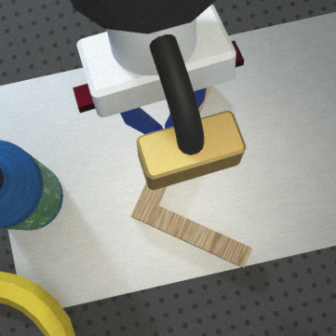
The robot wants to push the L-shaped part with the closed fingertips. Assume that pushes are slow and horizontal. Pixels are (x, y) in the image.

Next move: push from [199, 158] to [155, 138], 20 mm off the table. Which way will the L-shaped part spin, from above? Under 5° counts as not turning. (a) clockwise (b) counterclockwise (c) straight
b
